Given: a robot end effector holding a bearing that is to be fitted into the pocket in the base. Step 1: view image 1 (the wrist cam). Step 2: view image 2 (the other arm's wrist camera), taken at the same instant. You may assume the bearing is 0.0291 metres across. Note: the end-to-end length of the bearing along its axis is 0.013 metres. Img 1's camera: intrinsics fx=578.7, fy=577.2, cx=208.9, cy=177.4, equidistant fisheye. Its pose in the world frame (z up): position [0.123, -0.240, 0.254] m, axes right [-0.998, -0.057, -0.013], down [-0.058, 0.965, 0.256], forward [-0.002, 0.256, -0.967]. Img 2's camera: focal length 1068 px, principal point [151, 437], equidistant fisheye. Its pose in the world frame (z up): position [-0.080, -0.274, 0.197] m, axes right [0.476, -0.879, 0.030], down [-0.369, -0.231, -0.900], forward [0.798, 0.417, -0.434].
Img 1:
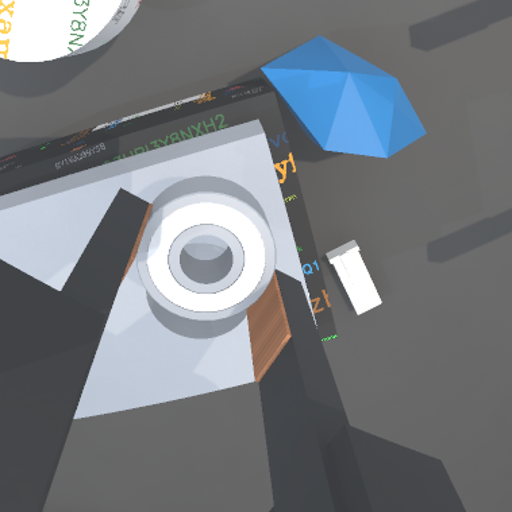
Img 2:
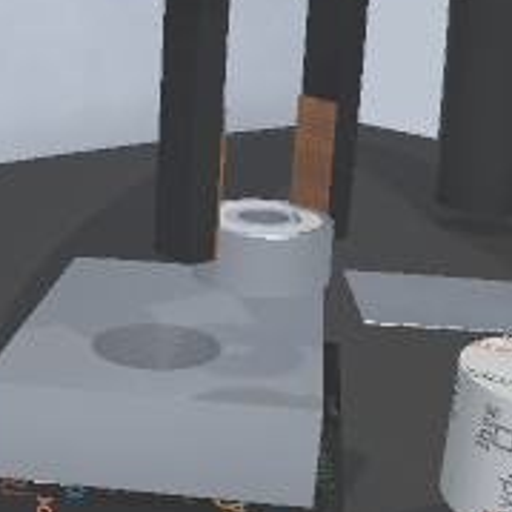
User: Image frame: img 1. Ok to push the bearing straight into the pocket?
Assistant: No. Move the bearing 0.6 mm left and 24.6 mm away from the camera. Then slide it straight in.
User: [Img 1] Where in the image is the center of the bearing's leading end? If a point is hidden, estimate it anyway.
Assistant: [205, 237]
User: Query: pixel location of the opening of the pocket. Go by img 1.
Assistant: [199, 292]
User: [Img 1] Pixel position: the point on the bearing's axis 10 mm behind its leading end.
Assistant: [206, 254]
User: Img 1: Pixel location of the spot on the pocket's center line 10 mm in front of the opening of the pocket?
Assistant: [198, 309]
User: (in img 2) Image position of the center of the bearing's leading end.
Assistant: [260, 274]
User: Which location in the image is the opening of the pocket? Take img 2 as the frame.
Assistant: [156, 345]
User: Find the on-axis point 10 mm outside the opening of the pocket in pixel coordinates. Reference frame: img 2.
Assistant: [158, 304]
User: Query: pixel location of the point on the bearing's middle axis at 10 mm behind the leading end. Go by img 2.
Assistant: [263, 229]
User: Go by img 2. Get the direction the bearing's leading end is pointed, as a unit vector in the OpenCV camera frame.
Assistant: [-0.01, 0.89, 0.46]
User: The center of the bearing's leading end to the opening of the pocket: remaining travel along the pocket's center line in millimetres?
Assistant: 21.5 mm
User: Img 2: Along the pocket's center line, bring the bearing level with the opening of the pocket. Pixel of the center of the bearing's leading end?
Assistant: [254, 368]
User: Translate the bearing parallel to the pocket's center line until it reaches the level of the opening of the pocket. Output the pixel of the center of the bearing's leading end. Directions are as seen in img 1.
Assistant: [206, 208]
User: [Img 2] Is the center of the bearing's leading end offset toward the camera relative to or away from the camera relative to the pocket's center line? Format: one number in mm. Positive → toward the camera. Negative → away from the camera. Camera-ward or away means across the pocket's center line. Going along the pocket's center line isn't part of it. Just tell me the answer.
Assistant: 10.8
